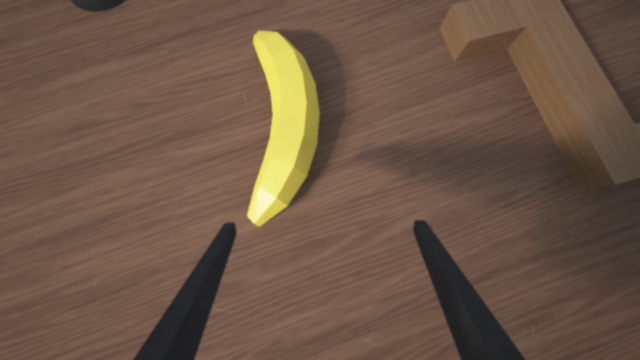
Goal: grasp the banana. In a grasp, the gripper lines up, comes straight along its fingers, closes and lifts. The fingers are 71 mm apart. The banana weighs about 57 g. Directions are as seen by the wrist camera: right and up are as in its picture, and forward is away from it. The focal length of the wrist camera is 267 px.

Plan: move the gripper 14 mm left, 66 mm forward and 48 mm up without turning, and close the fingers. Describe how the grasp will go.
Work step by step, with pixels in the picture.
Open fingertips: [245, 135] and [355, 133]
Their height above the table: 7 mm
Way in: clear.
The fingers overlap it by 28 mm from their tips.
Width at the pads: 30 mm
Once gripped, the pads press on it about 5° from head-on.
Weight: about 57 g
Center of mass: [286, 114]
The pads can hold that.
Answer: It's held firmly, and lifts cleanly.

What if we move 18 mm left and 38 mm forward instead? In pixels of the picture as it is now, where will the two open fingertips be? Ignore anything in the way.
[225, 214] and [356, 212]

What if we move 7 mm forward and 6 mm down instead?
[241, 237] and [407, 234]

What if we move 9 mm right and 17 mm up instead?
[257, 184] and [435, 181]

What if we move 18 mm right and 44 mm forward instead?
[292, 213] and [418, 211]
